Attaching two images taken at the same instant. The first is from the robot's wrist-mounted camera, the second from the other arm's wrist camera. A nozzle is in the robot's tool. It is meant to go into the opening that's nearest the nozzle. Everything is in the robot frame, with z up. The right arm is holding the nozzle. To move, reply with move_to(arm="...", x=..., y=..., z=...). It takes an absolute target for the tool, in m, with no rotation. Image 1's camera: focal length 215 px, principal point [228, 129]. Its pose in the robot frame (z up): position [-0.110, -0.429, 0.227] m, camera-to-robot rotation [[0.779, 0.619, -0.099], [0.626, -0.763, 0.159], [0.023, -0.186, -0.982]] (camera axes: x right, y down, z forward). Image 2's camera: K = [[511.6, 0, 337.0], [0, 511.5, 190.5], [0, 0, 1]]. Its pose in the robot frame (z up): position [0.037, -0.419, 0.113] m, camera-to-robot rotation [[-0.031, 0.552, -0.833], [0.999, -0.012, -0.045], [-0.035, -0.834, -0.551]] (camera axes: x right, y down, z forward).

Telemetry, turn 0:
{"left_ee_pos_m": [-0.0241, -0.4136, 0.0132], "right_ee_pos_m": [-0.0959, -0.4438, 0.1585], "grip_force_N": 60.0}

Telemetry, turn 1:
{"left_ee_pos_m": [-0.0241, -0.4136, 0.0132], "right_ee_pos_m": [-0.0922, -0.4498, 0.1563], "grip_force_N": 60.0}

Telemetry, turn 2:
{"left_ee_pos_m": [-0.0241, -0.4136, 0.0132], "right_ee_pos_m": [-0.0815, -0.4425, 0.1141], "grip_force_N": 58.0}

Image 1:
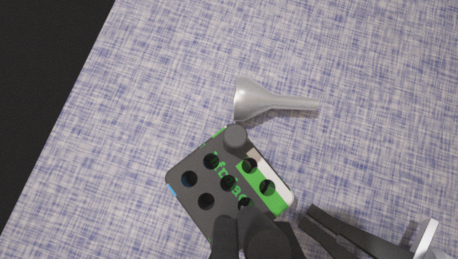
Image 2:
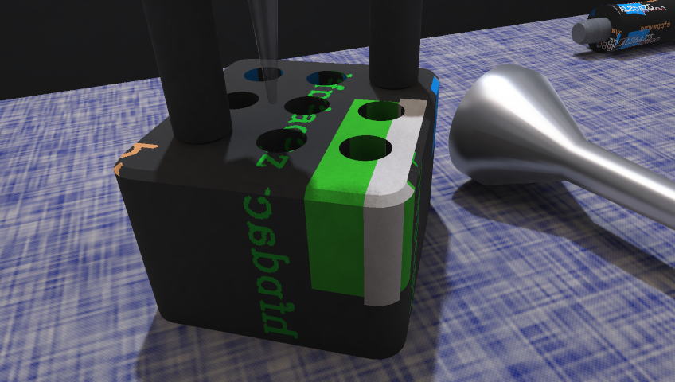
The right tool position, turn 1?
[-0.0922, -0.4498, 0.1563]
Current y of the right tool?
-0.4425
